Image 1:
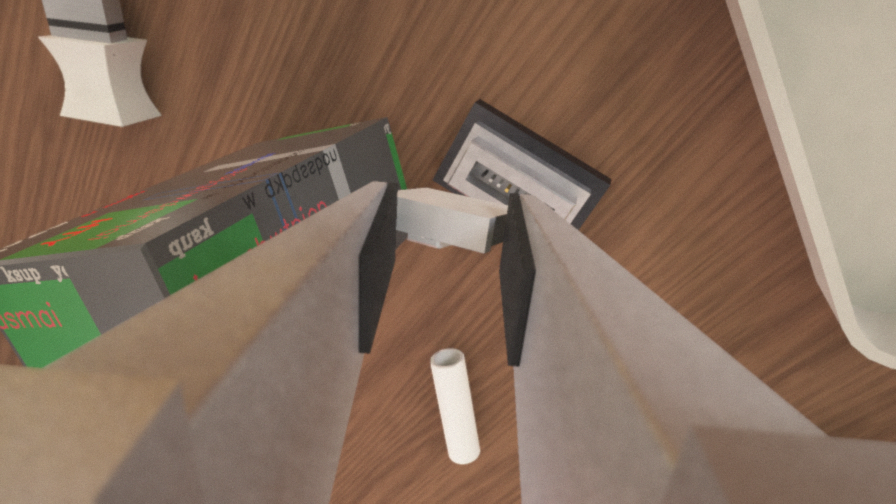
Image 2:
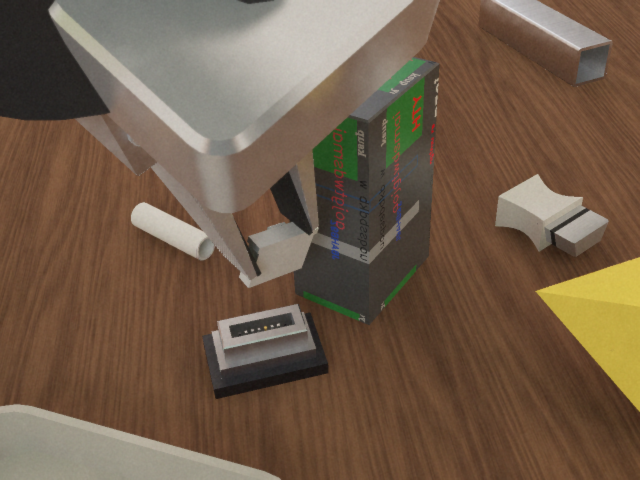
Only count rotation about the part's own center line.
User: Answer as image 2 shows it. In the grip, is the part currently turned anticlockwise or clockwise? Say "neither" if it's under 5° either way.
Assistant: neither

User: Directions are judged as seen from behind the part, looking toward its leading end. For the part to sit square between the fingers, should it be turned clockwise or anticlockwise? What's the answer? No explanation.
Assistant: Anticlockwise

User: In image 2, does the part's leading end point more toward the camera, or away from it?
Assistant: Away

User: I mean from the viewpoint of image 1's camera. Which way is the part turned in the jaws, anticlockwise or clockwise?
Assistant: Clockwise

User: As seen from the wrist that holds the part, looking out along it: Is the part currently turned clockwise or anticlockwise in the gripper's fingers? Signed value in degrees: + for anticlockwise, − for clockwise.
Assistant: -4
